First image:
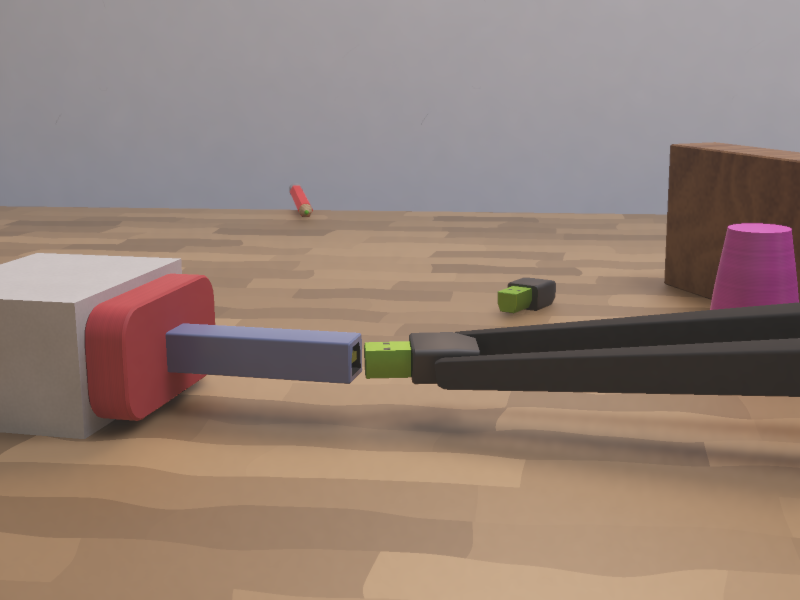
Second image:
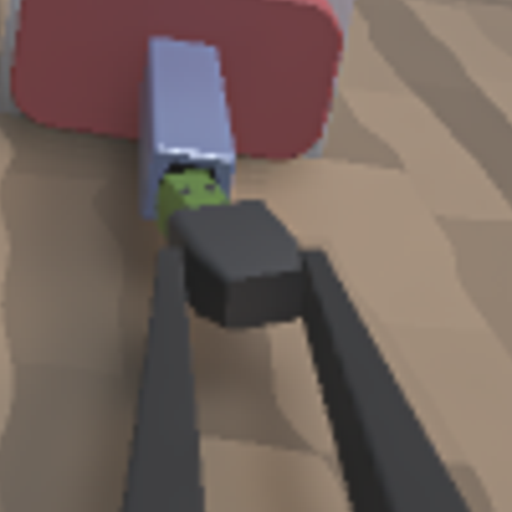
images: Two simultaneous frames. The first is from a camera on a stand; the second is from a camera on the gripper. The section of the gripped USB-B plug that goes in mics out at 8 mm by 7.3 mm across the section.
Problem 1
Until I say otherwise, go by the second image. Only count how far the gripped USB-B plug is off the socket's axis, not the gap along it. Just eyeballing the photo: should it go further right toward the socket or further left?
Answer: It should go further right.
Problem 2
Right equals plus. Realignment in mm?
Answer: 0.8 mm
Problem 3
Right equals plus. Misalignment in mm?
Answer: -0.8 mm
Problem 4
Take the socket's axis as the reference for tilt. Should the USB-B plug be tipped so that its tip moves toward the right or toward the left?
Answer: Its tip should move toward the right.
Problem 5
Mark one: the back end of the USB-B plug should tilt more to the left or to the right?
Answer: left
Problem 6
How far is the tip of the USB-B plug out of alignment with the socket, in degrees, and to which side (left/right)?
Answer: 18 degrees, left
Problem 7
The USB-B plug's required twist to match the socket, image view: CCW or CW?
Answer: CW
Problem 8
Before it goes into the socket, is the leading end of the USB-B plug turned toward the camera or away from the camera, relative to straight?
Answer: toward
